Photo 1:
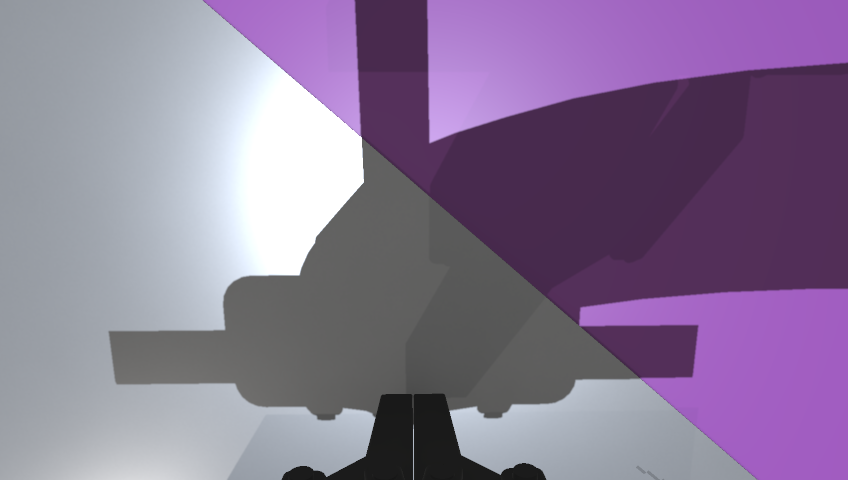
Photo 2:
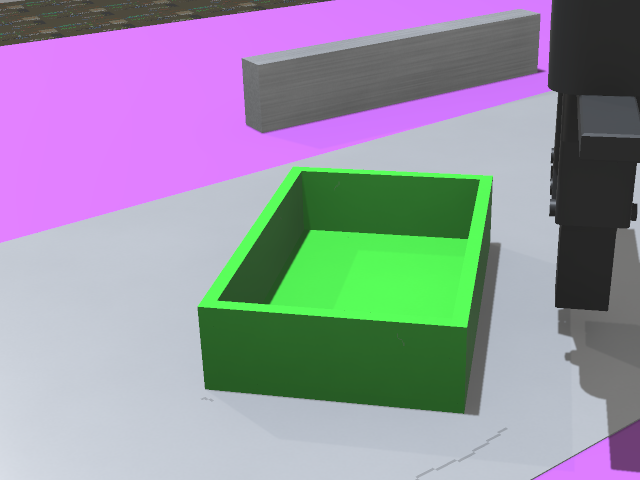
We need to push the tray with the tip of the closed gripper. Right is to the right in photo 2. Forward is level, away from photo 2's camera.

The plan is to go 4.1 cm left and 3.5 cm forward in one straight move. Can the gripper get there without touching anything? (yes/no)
no
